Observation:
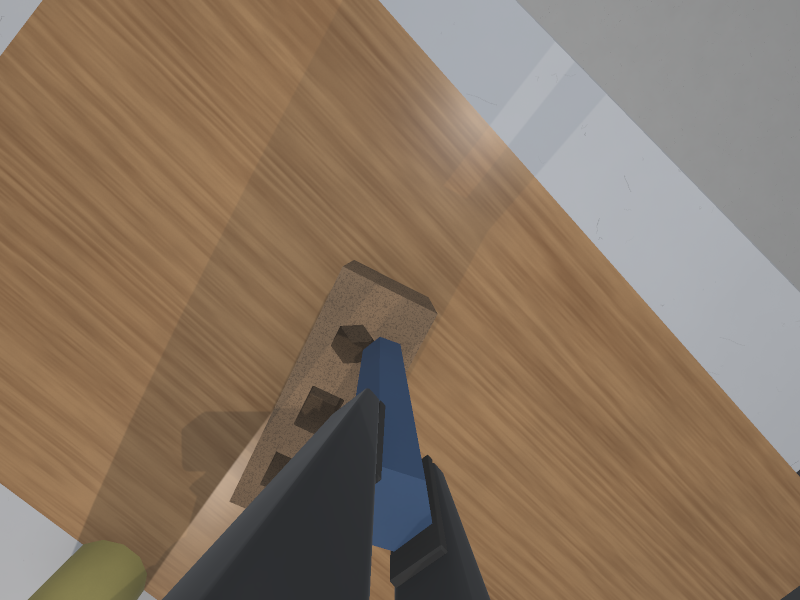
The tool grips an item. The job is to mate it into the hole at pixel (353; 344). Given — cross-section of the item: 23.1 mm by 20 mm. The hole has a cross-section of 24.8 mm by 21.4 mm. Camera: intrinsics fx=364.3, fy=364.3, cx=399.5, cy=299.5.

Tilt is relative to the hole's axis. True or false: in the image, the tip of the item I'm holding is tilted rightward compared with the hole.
False

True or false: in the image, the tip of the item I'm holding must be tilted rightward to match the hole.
True

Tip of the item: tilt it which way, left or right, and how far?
2° to the right

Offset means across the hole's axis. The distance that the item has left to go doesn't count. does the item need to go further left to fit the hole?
yes

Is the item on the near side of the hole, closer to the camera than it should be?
No

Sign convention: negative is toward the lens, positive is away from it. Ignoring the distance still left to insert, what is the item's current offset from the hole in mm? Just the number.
1.2
